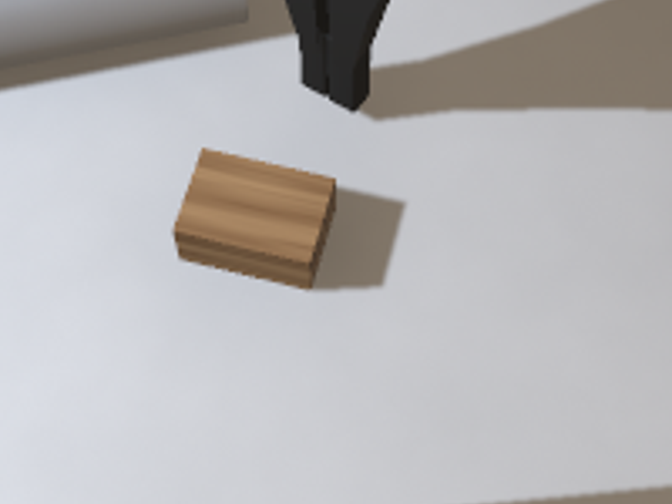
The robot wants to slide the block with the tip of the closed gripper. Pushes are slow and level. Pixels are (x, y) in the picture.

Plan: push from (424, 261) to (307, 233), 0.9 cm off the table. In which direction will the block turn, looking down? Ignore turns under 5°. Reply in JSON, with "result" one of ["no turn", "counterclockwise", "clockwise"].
{"result": "no turn"}
